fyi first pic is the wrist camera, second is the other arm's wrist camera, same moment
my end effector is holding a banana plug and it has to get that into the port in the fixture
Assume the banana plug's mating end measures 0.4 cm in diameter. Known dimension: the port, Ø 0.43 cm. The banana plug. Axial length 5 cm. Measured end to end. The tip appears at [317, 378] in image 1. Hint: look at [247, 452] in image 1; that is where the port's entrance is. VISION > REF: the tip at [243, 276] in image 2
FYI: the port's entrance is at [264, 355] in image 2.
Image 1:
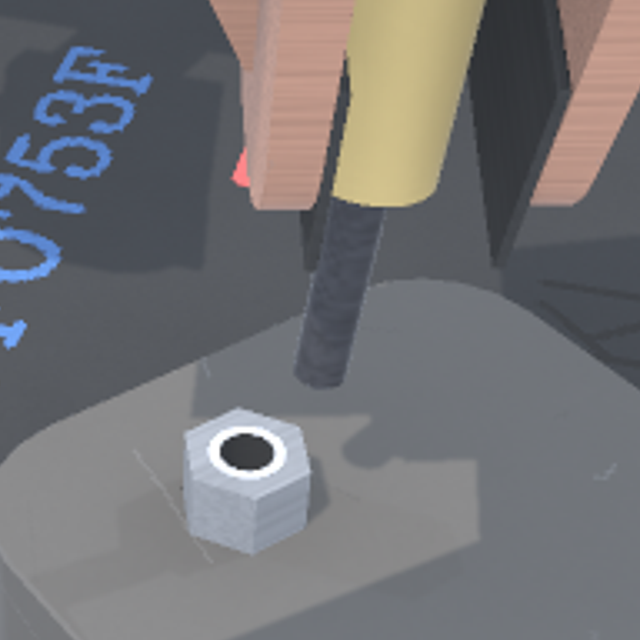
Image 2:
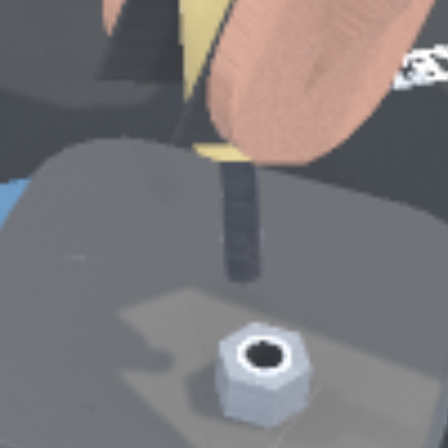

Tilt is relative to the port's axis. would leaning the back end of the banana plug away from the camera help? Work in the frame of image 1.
no
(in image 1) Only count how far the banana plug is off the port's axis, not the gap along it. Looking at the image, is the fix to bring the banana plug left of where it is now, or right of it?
The fix is to bring it left.
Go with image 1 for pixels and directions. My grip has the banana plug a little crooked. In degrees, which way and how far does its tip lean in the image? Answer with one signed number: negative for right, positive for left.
6°
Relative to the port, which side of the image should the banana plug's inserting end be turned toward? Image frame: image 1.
Right
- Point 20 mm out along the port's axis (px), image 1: [261, 238]
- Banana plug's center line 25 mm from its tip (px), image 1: [387, 75]
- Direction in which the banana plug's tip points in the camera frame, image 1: [-0.13, 0.78, 0.62]
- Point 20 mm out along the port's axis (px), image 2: [279, 211]
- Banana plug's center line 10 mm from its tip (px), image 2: [240, 199]
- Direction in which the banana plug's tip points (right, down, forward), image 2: [0.11, 0.74, 0.66]
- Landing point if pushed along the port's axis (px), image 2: [238, 328]
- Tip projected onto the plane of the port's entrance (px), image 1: [310, 454]
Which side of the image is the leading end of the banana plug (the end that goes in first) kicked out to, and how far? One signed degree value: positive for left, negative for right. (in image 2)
-6°
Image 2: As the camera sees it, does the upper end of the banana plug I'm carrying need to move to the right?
Yes
